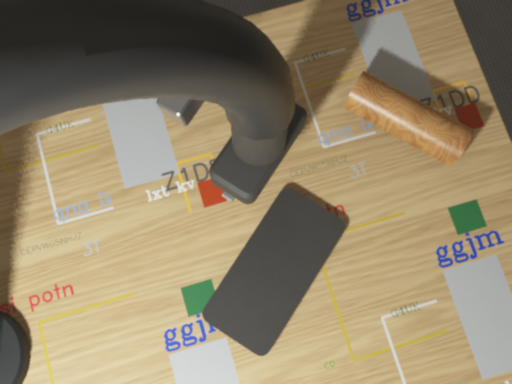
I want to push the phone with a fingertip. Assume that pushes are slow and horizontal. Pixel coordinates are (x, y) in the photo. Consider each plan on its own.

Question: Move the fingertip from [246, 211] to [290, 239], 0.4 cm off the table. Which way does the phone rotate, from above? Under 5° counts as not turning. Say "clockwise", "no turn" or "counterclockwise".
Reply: clockwise

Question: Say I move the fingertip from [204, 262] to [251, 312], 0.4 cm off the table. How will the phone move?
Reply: It slides, and turns counterclockwise by about 25° (seen from above).

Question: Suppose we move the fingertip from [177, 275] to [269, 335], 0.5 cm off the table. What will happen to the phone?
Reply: It slides, and turns counterclockwise by about 40° (seen from above).
